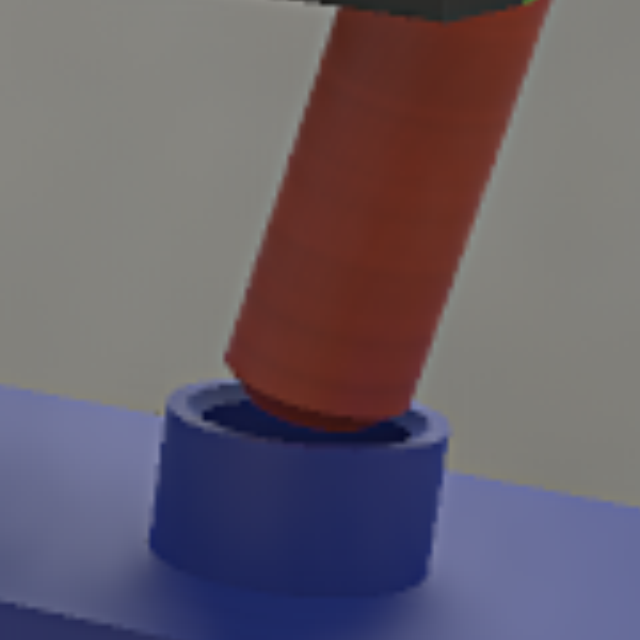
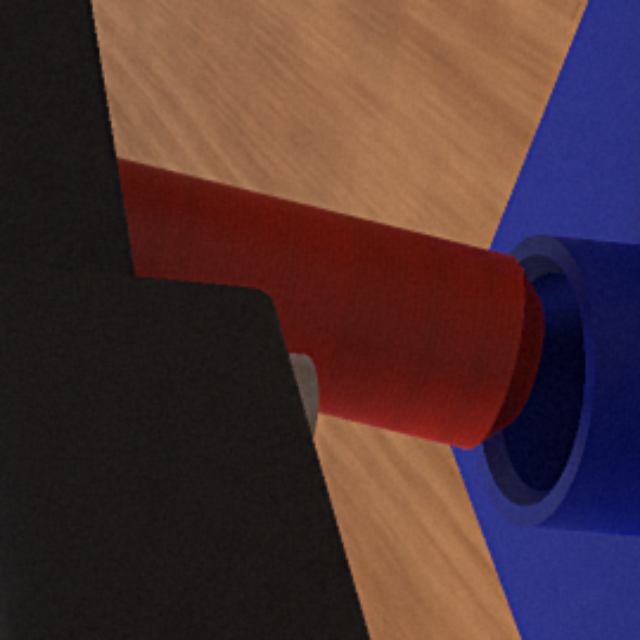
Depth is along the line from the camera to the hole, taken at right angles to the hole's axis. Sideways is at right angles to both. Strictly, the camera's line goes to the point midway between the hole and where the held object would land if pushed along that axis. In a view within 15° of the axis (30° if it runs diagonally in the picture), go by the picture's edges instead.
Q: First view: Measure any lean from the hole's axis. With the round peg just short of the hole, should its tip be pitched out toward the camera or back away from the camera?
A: Out toward the camera
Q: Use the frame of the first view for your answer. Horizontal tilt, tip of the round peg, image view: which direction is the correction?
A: Right
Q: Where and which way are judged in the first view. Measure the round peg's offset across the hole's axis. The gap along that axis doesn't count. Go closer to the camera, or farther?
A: Farther.
